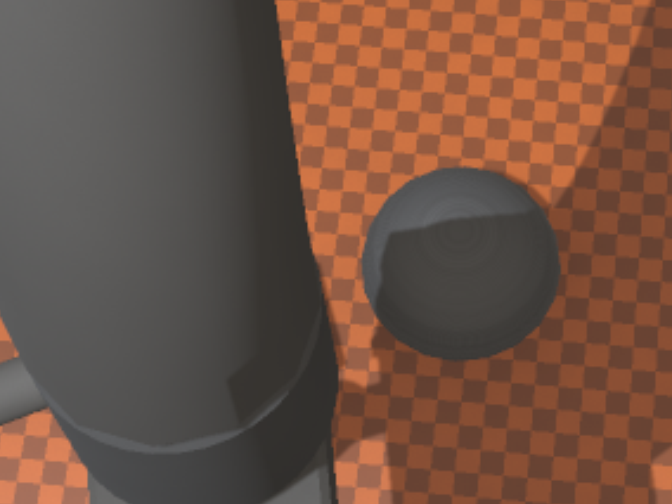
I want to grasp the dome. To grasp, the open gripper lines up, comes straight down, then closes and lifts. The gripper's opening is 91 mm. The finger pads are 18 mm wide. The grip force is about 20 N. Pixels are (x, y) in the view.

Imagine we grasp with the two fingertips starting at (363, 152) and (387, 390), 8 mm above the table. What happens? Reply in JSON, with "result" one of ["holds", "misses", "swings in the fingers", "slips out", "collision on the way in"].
{"result": "slips out"}
